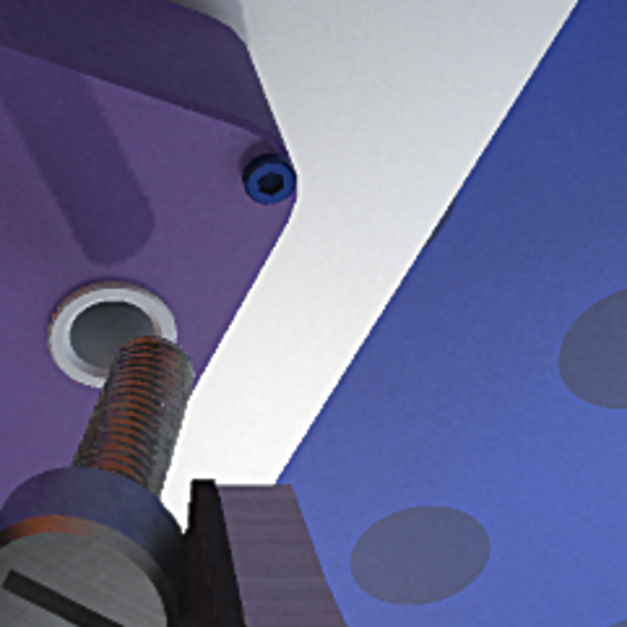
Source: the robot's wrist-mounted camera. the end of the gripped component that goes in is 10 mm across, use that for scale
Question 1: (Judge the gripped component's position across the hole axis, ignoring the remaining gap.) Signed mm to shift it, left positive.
5 mm
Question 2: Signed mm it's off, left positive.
-5 mm
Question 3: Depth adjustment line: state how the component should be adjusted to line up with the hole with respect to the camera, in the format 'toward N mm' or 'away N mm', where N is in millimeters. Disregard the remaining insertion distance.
away 2 mm
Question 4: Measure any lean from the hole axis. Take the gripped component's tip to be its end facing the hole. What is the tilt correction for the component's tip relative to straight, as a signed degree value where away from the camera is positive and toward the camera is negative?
-9°
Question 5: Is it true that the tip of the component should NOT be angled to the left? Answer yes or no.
no
